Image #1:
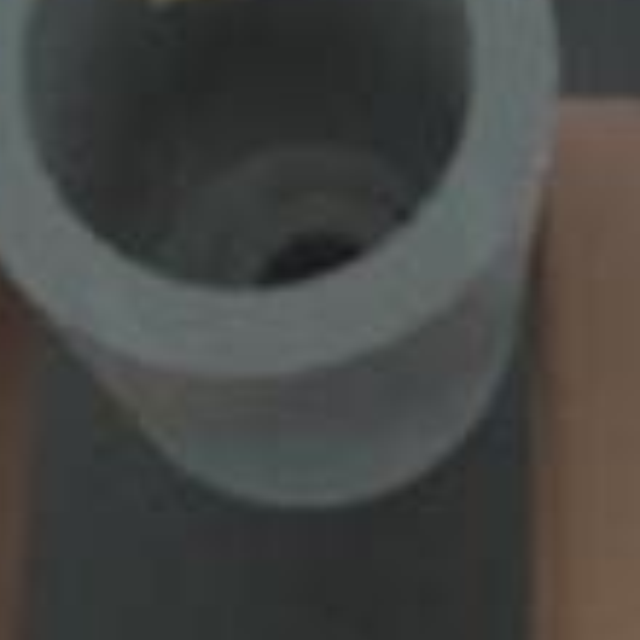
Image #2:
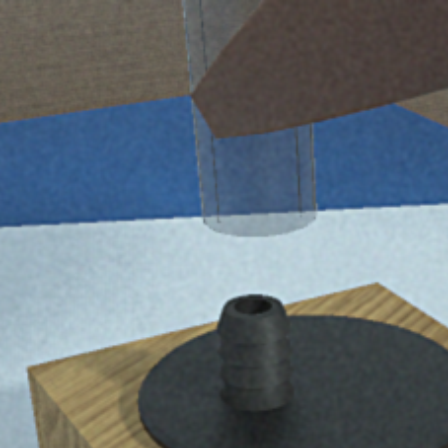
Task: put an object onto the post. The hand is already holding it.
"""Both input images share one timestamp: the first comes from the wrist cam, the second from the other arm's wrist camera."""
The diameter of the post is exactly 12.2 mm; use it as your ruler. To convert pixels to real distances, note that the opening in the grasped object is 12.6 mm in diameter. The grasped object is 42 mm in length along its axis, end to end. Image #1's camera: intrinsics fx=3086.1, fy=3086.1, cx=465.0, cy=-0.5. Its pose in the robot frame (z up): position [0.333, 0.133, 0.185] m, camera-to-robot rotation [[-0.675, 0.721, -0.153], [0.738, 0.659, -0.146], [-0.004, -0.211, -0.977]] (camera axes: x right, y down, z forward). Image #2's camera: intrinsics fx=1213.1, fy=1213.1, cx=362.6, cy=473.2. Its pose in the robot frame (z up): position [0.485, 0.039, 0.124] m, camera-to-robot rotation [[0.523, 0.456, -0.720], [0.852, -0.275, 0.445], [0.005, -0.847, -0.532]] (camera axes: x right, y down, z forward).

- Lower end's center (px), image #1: [307, 295]
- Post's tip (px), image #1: [324, 295]
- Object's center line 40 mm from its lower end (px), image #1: [252, 84]
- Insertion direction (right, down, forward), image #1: [0.00, 0.21, 0.98]
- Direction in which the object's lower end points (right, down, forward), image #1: [-0.01, 0.24, 0.97]
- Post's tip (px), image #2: [253, 306]
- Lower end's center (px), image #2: [260, 218]
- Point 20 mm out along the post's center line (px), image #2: [247, 183]
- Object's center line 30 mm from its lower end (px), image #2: [245, 9]
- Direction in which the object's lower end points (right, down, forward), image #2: [0.02, 0.86, 0.51]
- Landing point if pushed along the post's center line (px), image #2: [263, 307]
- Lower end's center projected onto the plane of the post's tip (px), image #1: [325, 333]
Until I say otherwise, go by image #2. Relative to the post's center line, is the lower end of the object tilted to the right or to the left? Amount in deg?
Right, 1.5°
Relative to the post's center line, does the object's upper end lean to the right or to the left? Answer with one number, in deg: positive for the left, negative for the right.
+1.5
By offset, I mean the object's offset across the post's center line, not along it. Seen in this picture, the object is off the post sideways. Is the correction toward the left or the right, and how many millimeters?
Toward the left, 2 mm
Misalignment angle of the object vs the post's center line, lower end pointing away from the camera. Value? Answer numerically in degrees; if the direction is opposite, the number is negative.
-1.5
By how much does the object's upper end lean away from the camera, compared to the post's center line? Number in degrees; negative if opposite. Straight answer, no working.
+1.5
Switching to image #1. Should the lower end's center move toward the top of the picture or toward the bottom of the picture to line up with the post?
Up
